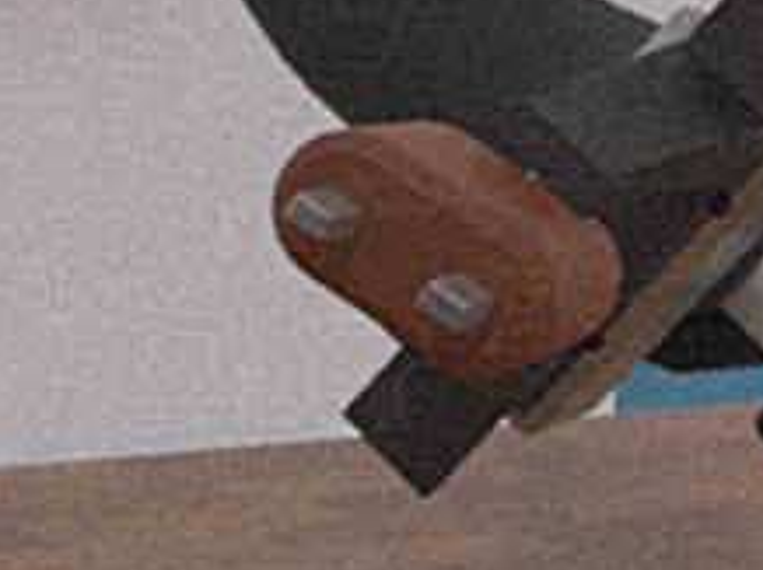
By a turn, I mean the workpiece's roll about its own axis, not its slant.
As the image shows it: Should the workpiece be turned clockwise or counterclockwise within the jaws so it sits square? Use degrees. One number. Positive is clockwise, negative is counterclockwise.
11
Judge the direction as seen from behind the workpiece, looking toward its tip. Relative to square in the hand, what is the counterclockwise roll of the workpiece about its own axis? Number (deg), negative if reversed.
-11
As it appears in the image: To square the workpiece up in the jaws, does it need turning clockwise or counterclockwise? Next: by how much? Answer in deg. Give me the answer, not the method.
11 deg clockwise
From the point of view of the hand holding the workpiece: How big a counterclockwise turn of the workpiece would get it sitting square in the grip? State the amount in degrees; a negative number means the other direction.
11
